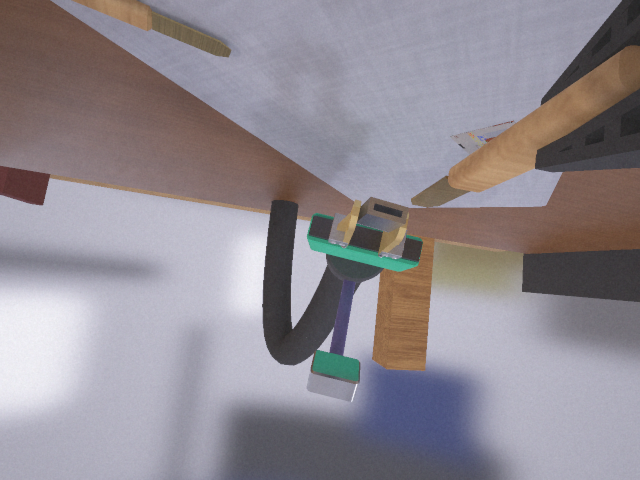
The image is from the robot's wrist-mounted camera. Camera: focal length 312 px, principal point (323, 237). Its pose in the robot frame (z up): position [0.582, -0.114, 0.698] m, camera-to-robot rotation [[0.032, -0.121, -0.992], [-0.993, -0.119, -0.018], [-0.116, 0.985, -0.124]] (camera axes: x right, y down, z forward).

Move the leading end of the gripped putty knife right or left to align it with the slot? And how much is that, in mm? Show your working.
Tip at (419, 205), slot at (388, 210)
Gap along the axis ≈ 25.1 mm
Pushed straight in, it lands at (402, 215)
Its miss has a component of 14.0 px right
Scale that way ≈ 1.55 px/mm
Offset = 14.0 / 1.55 = 9.0 mm
=> 9.0 mm left
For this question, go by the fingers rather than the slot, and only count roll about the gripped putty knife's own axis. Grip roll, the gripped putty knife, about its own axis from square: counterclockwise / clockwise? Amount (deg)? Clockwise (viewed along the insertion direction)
0°
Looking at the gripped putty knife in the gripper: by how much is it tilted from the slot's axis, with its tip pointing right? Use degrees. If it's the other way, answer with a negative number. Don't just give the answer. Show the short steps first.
Tip at (419, 205)
50 mm back along its center line: (468, 178)
If it were straight, that would be at (474, 173)
The difference has a component of 6.9 px left
At about 2.41 px/mm, that's 6.9 / 2.41 = 2.9 mm
Its back end leans asin(2.9 / 50) = 3° that way, so its tip points right
=> 3
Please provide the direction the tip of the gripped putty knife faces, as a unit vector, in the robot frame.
[-1.00, 0.04, -0.01]
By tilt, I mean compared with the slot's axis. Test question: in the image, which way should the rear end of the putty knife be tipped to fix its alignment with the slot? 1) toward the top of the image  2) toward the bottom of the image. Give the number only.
1
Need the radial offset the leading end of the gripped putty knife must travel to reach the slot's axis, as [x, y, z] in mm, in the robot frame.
[0.8, 9.3, -1.8]
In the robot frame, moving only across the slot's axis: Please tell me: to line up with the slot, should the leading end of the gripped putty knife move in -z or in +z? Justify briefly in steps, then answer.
Move right ≈ -9.1 mm, along [-0.09, -0.99, -0.11]
Move down in the image ≈ -2.8 mm, along [0.02, -0.11, 0.99]
z: -9.1 × -0.11 + -2.8 × 0.99 = -1.8 mm
=> -z
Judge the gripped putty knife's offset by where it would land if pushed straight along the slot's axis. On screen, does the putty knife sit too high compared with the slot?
No
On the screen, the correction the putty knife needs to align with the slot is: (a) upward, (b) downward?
(a) upward
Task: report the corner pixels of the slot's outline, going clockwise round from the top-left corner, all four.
(374, 203), (402, 211), (401, 217), (373, 209)
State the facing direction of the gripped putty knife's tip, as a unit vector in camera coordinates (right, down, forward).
[-0.07, 0.10, 0.99]
